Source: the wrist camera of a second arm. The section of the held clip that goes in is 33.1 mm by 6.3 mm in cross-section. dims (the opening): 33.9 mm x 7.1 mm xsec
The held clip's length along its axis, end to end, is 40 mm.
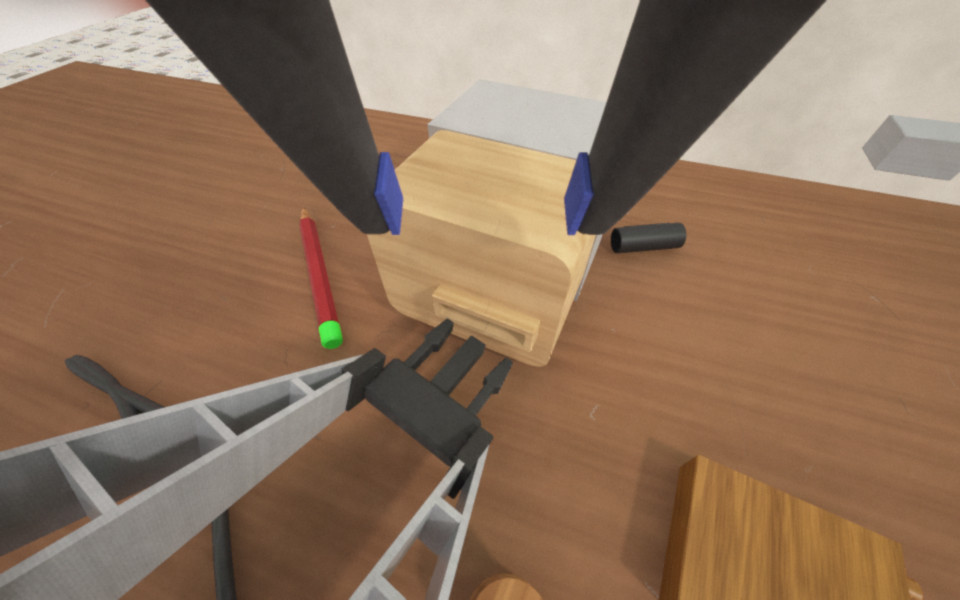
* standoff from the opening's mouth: 2.8 mm
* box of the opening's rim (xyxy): [438, 302, 525, 346]
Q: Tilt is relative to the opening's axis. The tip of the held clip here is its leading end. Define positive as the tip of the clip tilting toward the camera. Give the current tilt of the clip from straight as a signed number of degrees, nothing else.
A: -2
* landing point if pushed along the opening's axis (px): [481, 338]
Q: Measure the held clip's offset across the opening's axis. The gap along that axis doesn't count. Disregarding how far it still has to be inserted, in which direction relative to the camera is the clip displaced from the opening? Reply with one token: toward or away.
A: away
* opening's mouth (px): [480, 323]
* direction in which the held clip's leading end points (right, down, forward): [0.57, -0.60, 0.57]
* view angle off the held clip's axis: 61°
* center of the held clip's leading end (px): [478, 343]
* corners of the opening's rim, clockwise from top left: [438, 302], [525, 335], [524, 346], [439, 313]
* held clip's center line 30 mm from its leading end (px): [425, 405]
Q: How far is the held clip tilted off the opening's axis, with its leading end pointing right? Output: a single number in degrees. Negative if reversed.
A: 10
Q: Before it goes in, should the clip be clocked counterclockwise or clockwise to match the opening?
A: counterclockwise
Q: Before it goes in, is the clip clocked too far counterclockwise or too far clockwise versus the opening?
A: clockwise
